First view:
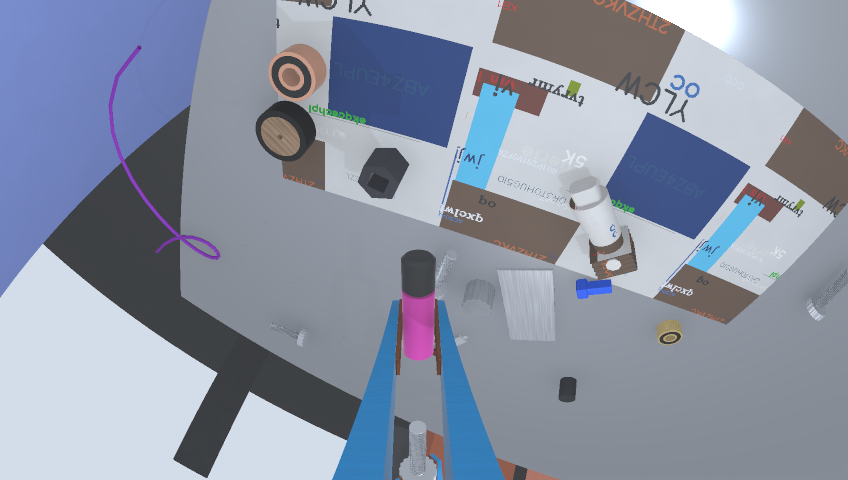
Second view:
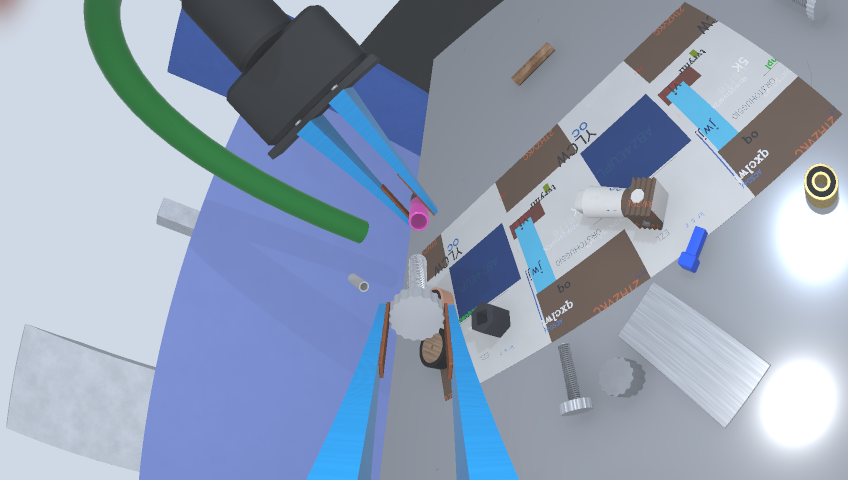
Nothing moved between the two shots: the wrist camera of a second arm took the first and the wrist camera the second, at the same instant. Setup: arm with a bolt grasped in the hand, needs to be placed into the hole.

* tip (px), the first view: (417, 426)
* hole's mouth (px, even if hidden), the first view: (418, 351)
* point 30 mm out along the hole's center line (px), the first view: (418, 395)
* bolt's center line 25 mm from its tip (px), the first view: (417, 451)
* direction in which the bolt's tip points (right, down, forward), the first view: [0.00, -0.89, -0.45]
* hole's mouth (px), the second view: (418, 221)
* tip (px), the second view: (417, 261)
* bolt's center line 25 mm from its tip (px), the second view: (417, 284)
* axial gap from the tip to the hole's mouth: 57.2 mm
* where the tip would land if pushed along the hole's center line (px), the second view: (418, 222)
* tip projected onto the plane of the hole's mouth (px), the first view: (417, 350)
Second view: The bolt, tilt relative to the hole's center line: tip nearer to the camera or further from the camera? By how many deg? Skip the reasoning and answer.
0.0 degrees
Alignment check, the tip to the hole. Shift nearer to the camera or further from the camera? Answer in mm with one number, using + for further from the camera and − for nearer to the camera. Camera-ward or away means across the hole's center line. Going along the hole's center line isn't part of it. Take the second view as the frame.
-0.5
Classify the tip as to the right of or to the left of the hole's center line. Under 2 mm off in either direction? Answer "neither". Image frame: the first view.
neither
